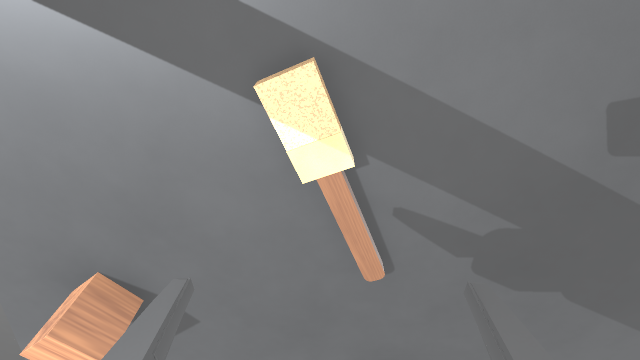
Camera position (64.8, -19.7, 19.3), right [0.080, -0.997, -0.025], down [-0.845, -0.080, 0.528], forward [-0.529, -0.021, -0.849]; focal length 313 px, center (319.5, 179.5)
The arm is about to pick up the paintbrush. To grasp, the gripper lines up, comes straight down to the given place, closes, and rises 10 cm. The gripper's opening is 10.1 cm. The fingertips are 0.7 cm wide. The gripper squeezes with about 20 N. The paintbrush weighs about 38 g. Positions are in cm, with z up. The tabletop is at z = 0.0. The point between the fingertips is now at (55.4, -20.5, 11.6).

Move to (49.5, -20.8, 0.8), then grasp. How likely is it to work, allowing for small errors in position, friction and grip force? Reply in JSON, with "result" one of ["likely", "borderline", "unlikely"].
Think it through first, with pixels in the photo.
Open fingertips: (258, 221) and (390, 222)
Their height above the table: 0.8 cm
Way in: clear.
The fingers overlap it by 0.4 cm from their tips.
Width at the pads: 1.8 cm
Once gripped, the pads press on it about 10° from head-on.
Weight: about 38 g
Center of mass: (331, 176), 4.3 cm horizontally from the middle of where it's gripped
The pads can hold that.
Answer: {"result": "likely"}

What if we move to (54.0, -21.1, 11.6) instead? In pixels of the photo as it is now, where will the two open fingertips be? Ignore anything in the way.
(211, 308) and (466, 312)

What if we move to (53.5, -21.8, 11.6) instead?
(229, 317) and (480, 321)
